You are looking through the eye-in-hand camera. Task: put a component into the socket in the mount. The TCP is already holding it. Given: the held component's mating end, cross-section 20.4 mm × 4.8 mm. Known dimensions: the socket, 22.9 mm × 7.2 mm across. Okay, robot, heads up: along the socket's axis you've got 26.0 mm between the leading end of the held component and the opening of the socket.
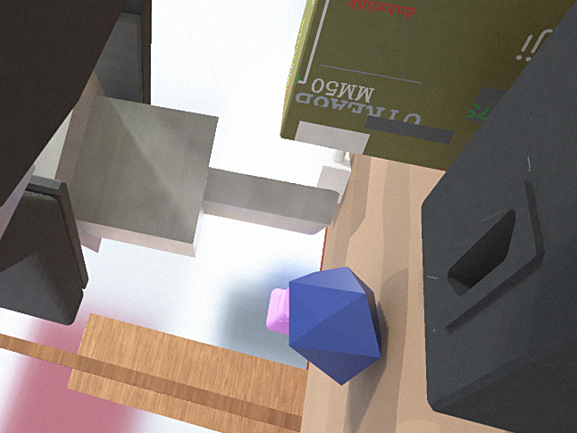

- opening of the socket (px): (479, 260)
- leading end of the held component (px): (323, 217)
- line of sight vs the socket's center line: 66°
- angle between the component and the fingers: 90°
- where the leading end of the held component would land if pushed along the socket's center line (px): (487, 253)
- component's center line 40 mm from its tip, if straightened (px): (97, 167)
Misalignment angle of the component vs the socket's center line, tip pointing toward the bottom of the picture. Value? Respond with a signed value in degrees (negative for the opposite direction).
-1
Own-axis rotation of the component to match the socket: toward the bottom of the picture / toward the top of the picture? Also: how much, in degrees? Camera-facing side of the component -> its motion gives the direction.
up, 22°
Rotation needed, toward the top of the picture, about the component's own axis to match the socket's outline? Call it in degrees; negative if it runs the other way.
22
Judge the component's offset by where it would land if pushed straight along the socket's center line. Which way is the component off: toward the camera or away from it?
Toward the camera, 2.3 mm.
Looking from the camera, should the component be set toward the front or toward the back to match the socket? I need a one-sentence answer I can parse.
It should be set toward the back.
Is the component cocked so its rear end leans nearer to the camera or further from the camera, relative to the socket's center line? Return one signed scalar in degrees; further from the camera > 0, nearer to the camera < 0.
-1
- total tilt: 1°
